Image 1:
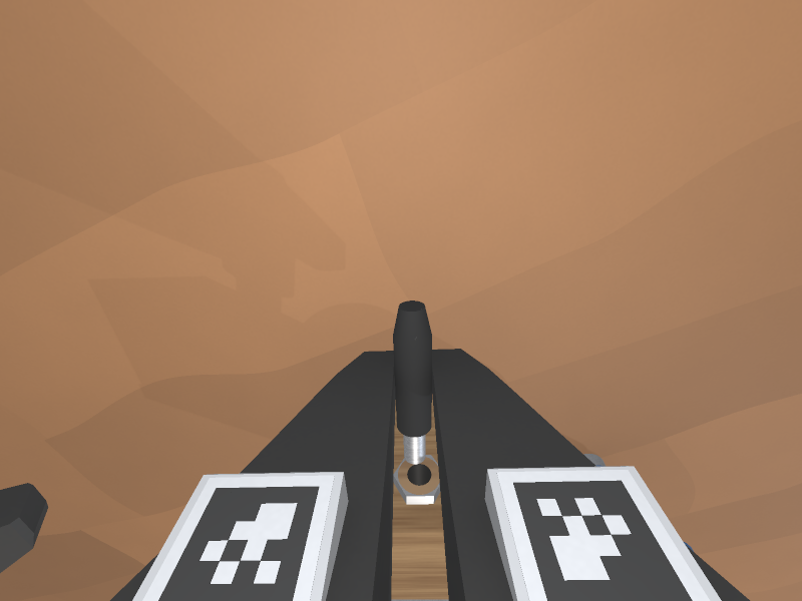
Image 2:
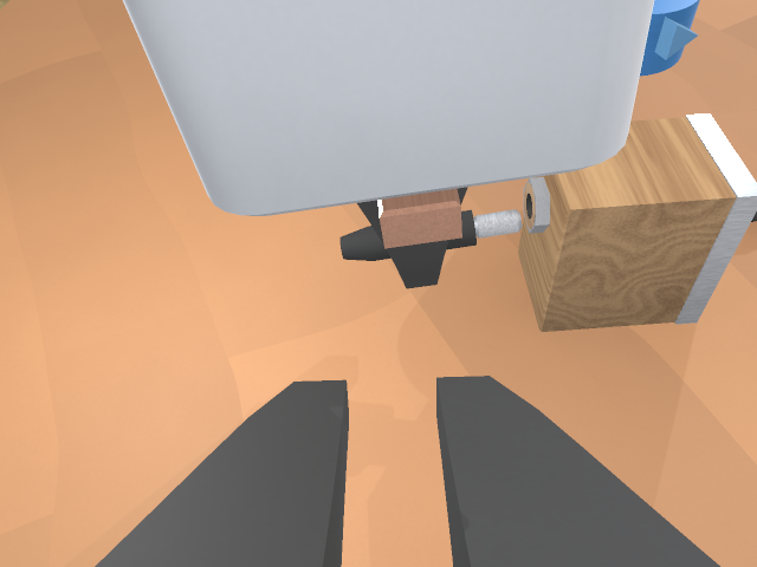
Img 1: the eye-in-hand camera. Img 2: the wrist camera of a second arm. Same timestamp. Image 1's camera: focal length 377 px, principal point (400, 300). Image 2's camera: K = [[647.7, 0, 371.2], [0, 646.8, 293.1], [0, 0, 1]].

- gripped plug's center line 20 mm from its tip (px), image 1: (413, 394)
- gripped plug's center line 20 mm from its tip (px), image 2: (436, 233)
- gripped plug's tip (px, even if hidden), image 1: (414, 458)
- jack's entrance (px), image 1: (419, 474)

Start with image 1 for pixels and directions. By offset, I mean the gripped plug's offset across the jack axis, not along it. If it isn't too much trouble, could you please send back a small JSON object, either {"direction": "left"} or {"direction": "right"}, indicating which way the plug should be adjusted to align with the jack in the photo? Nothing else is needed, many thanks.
{"direction": "right"}

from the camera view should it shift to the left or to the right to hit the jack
to the right
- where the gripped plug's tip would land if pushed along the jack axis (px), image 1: (415, 462)
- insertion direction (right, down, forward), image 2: [1.00, -0.07, -0.01]

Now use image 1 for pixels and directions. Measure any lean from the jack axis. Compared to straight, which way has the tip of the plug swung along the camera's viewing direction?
Toward the camera
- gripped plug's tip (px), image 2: (520, 220)
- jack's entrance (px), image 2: (529, 206)
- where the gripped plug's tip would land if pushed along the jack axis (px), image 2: (528, 219)
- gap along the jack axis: 1.9 mm
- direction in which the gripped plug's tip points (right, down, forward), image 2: [0.98, -0.15, -0.10]
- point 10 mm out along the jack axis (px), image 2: (486, 209)
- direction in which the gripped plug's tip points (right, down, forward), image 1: [0.03, 0.91, 0.41]

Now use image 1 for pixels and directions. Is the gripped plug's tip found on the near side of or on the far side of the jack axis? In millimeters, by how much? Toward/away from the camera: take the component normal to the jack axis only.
3.3 mm to the far side

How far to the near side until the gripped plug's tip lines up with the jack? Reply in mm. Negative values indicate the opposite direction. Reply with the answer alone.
3.3
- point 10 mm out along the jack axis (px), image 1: (418, 448)

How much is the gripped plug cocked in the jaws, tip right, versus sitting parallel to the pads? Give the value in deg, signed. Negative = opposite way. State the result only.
-0.7

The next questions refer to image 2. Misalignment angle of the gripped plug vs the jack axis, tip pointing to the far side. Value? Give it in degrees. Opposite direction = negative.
-4.8
